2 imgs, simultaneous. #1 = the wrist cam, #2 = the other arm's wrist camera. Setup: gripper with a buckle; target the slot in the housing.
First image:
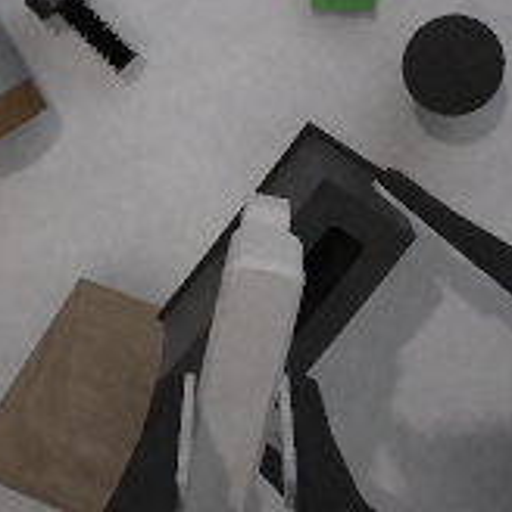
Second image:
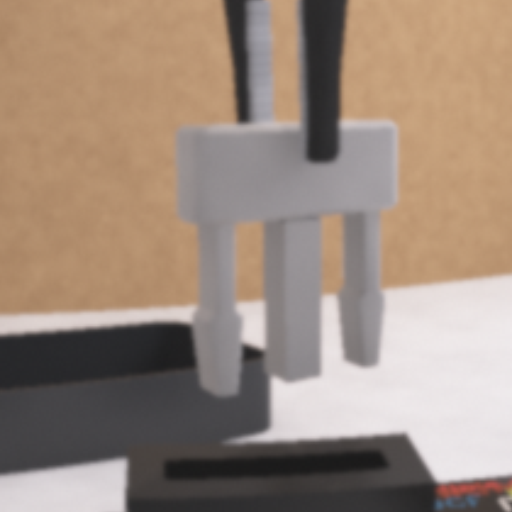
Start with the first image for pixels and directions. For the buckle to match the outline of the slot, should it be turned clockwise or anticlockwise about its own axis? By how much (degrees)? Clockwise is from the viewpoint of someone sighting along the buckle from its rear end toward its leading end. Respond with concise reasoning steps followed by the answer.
Across its leading end, its midline runs from (226, 282) to (269, 290)
Matched to the slot, that would run from (230, 274) to (266, 298)
So it's rolled about 24° anticlockwise
=> Clockwise, 24 degrees
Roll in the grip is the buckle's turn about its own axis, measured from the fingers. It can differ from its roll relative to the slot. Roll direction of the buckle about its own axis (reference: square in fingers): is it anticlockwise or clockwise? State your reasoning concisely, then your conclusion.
Across its leading end, its midline runs from (226, 282) to (269, 290)
Square in the fingers, that would run from (226, 286) to (270, 286)
So it's rolled about 11° clockwise
=> Clockwise
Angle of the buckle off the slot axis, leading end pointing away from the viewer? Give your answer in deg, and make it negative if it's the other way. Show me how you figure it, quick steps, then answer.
If it were straight, the buckle would be seen about 23° from end-on
It's seen about 21° from end-on
Its rear end leans 23 - 21 = 2° toward the viewer, so its leading end points away from the viewer
=> 2
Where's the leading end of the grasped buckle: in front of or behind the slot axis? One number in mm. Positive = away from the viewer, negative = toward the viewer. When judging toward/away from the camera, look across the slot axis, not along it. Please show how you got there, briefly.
The first image: leading end at (248, 286), slot at (286, 313)
The second image: leading end at (293, 376), slot at (276, 466)
Let g be the gap along the axis, d the offset away from the first image's camera, and s the offset to the right in the first image
s ≈ -6.1 mm
In the first image it looks -5.7 mm out along the axis: 0.41 g + 0.91 d + 0.03 s = -5.7
In the second image it looks 16.5 mm out along the axis: 0.89 g - 0.34 d - 0.3 s = 16.5
Solving: g = 12.1 mm, d = -11.5 mm
=> -11.5
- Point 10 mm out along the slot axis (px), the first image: (289, 336)
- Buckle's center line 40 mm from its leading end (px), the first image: (238, 383)
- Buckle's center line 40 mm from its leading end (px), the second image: (291, 157)
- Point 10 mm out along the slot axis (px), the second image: (276, 414)
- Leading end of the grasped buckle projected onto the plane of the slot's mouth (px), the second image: (292, 435)
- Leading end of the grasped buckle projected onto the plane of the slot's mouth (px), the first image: (246, 261)
